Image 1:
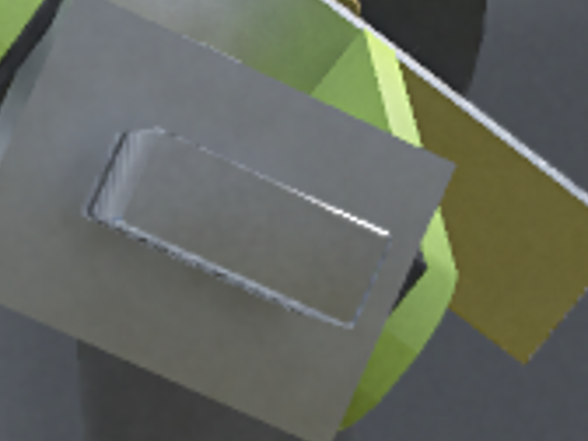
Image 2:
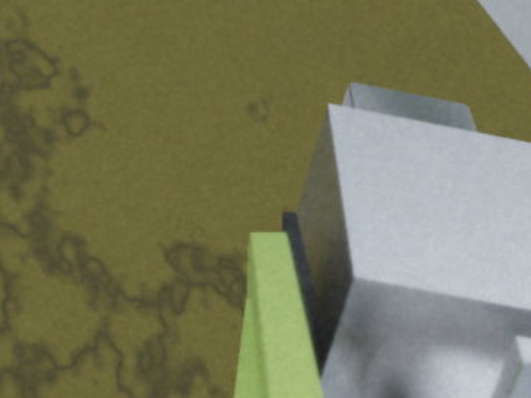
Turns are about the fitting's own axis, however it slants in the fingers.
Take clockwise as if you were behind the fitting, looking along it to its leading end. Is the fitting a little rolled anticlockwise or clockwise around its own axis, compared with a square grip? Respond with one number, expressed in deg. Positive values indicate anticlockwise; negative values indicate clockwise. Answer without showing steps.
-11.9
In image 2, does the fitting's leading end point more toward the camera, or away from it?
away
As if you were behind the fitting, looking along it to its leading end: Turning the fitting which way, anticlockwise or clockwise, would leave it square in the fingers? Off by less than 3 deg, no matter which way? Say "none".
anticlockwise
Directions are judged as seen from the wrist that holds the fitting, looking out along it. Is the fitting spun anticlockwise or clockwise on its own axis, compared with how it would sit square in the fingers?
clockwise
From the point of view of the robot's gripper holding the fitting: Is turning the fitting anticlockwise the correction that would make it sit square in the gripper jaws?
yes
